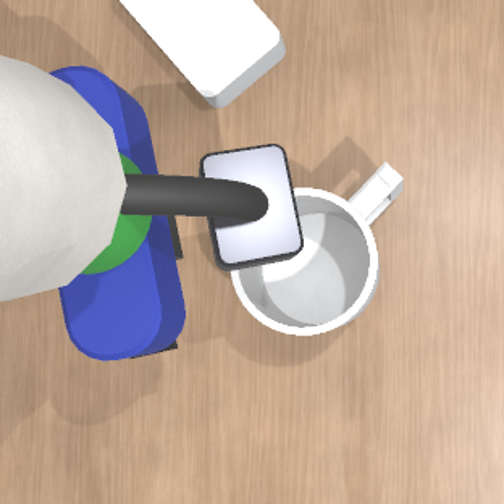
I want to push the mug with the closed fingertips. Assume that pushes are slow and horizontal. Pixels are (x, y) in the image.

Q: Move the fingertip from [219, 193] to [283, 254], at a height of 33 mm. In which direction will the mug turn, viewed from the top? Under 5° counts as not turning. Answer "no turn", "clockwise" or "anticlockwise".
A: anticlockwise
